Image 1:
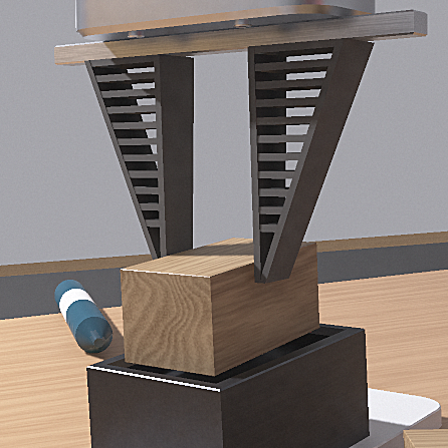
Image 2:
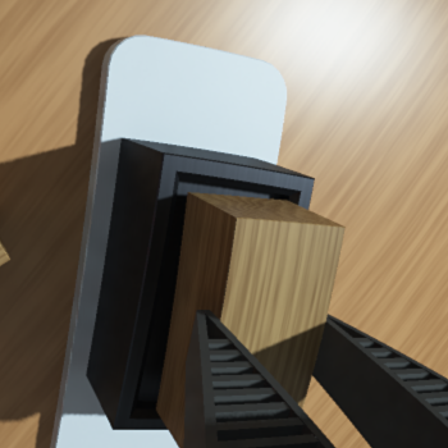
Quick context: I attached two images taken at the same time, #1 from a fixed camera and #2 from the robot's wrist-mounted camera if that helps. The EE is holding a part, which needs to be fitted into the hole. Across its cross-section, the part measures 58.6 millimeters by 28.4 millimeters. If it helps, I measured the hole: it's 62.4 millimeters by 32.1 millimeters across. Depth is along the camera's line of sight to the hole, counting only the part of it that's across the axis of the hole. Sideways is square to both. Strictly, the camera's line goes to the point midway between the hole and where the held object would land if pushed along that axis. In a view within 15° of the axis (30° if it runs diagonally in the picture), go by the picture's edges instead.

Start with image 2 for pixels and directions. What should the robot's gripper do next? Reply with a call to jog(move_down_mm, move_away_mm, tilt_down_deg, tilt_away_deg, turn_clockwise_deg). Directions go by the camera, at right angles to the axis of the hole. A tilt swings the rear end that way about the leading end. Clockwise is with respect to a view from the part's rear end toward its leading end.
jog(0.9, -1.1, 0, 1, 3)
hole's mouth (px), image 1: [231, 346]
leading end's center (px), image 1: [226, 344]
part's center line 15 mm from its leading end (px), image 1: [224, 292]
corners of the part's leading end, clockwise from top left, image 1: [125, 362], [236, 318], [319, 328], [214, 376]
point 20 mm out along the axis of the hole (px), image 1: [227, 276]
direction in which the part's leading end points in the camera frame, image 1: [0.06, 0.99, 0.08]
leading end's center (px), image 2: [222, 308]
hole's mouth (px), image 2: [217, 307]
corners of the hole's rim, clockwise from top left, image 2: [182, 180], [293, 197], [239, 413], [137, 412]
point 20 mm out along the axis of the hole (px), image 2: [252, 340]
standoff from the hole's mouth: 0 mm
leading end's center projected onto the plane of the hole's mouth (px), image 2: [221, 307]
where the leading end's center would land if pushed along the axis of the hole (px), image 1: [226, 345]
